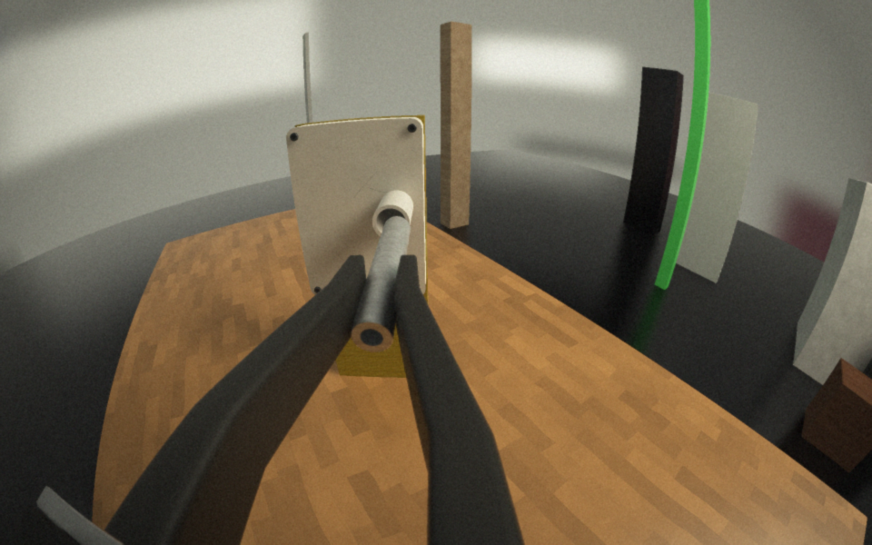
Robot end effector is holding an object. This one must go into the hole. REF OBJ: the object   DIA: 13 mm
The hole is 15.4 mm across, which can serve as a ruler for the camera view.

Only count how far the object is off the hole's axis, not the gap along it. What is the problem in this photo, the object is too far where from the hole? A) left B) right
B
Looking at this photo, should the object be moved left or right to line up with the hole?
It should be moved left.
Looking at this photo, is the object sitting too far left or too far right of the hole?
It's sitting too far right.
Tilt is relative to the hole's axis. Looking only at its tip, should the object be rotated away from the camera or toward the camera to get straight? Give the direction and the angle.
Away from the camera, 3.0°
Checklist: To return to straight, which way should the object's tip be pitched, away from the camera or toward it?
The tip should be pitched 3.0° away from the camera.
